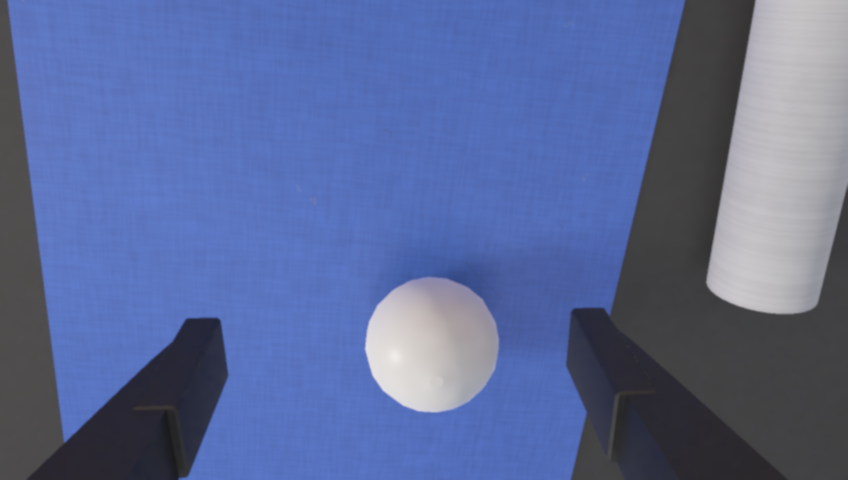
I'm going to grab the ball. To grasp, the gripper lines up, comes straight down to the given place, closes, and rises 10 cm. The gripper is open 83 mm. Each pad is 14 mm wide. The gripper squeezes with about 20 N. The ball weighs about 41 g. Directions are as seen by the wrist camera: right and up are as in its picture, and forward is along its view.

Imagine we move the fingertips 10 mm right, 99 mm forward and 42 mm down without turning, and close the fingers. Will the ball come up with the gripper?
No

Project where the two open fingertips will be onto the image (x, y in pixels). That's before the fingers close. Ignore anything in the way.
[329, 414] and [539, 407]
